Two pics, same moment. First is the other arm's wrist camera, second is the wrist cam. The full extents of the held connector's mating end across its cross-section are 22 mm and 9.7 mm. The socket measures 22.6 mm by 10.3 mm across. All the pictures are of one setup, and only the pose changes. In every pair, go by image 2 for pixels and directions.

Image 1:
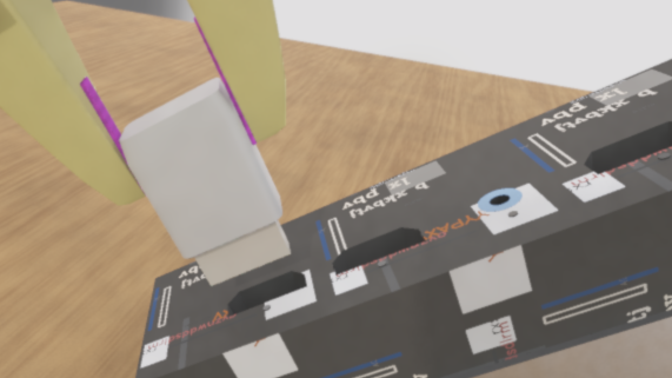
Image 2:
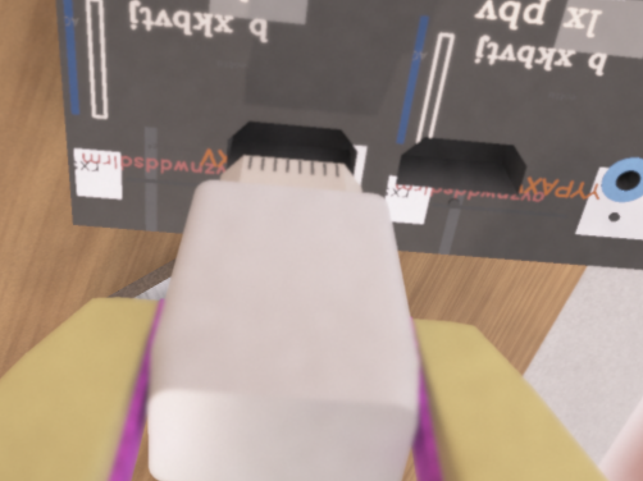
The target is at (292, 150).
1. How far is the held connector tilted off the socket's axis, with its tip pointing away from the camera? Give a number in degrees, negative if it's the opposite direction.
0

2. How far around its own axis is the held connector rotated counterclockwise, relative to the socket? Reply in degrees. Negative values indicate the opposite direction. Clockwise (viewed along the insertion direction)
0

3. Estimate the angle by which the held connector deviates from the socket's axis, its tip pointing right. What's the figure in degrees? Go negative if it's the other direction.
0

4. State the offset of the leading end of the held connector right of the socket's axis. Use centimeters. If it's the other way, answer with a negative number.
0.00

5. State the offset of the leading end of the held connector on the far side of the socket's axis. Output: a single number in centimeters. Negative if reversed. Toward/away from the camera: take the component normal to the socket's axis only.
0.00

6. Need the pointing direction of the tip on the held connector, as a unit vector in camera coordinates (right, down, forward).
[-0.01, -0.45, 0.89]

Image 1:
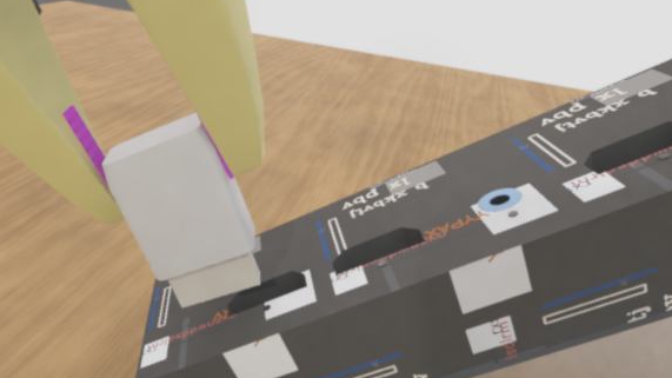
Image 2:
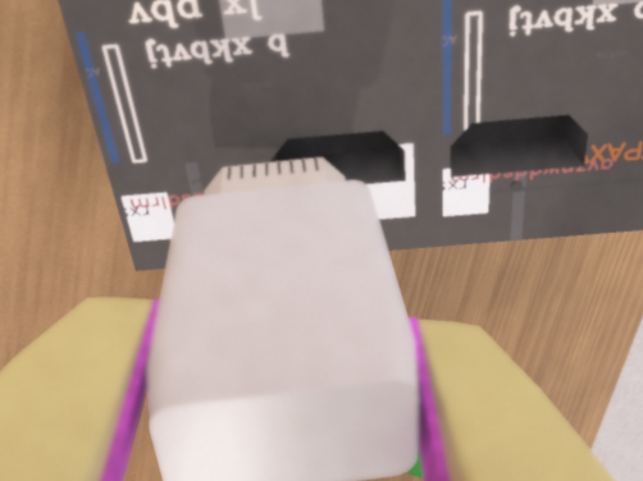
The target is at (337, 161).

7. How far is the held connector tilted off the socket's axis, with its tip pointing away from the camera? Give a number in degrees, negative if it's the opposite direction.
1

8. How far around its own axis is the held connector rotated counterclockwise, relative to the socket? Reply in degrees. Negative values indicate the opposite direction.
-2

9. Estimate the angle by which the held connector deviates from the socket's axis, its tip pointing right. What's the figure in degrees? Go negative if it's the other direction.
-4

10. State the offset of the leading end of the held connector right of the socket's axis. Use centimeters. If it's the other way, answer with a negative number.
-1.01

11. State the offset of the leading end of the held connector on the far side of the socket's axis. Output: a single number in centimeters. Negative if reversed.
0.09

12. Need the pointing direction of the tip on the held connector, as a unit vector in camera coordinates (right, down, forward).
[-0.09, -0.43, 0.90]

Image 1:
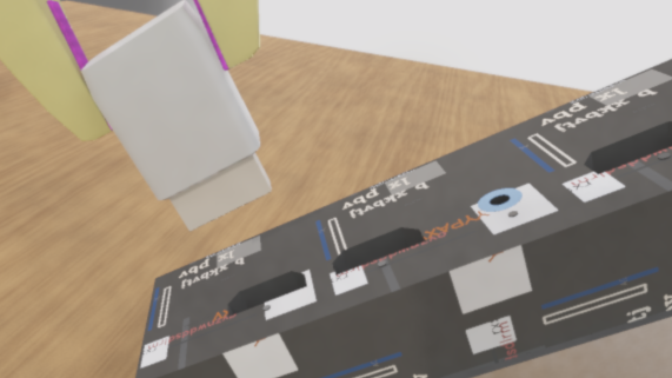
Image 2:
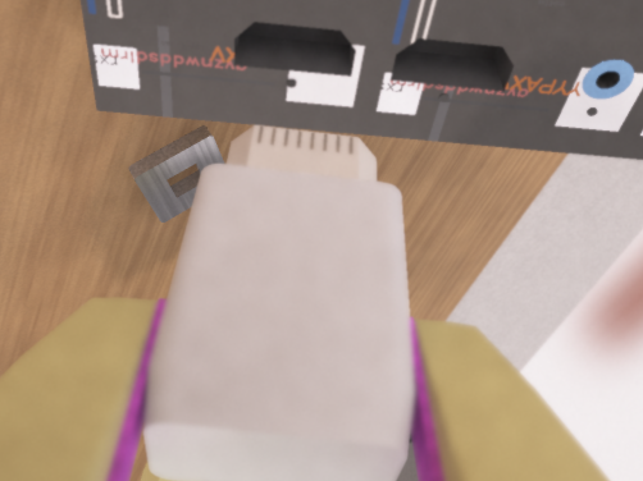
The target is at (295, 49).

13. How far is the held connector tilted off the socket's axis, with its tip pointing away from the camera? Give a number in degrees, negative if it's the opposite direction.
0

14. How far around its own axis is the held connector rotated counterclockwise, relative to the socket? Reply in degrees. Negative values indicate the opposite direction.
0

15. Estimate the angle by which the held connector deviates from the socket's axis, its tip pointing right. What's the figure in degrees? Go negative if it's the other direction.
2

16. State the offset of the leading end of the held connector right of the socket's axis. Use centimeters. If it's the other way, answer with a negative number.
0.23

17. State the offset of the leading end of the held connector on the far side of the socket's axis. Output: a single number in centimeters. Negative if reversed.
0.01

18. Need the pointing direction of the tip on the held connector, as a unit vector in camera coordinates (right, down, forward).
[0.05, -0.63, 0.77]

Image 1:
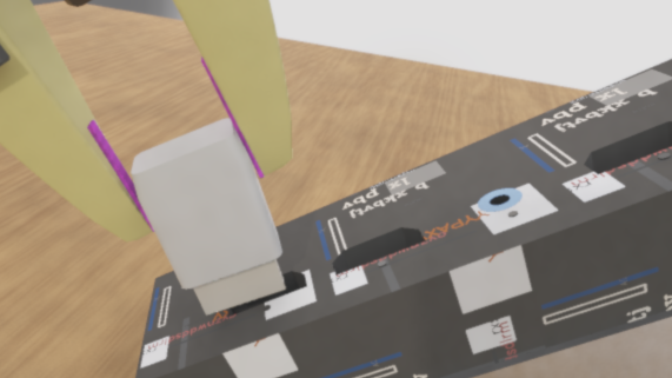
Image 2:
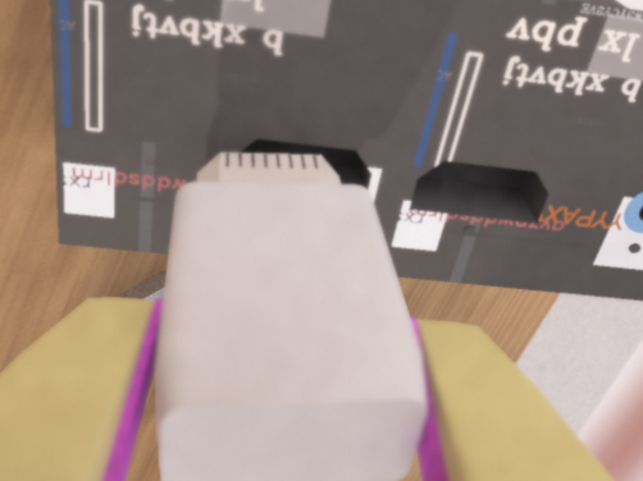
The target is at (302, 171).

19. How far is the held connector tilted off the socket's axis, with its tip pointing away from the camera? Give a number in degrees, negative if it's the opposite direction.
-2

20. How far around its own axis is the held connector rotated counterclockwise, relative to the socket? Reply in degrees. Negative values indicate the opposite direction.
3

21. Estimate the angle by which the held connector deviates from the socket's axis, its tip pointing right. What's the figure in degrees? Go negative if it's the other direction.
-5

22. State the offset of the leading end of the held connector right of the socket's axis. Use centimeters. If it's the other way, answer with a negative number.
-0.53

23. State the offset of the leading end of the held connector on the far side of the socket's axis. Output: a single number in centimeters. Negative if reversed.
-0.01

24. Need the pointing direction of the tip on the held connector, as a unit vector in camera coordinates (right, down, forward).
[-0.12, -0.48, 0.87]

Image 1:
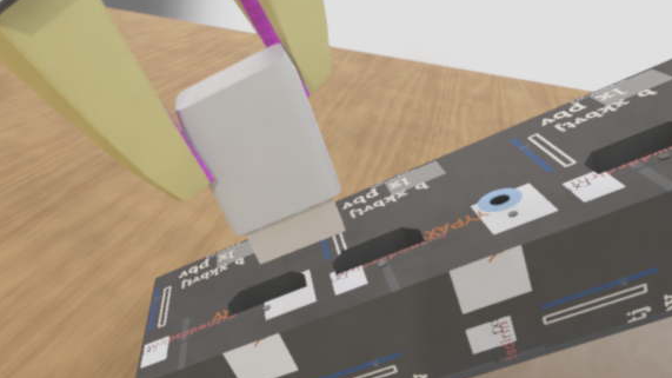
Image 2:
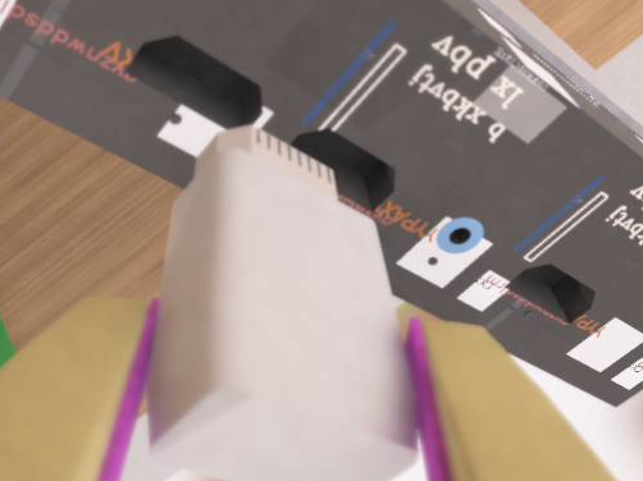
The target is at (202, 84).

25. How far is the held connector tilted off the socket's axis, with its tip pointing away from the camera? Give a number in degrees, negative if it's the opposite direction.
-3

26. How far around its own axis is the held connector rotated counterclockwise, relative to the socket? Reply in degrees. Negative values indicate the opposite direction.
0

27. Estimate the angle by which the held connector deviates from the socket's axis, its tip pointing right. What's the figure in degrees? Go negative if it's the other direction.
1

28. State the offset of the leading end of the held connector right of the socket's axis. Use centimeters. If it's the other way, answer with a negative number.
1.14

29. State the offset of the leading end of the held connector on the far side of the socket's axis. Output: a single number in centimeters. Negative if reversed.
0.84

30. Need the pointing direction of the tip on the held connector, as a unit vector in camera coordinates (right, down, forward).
[-0.09, -0.55, 0.83]
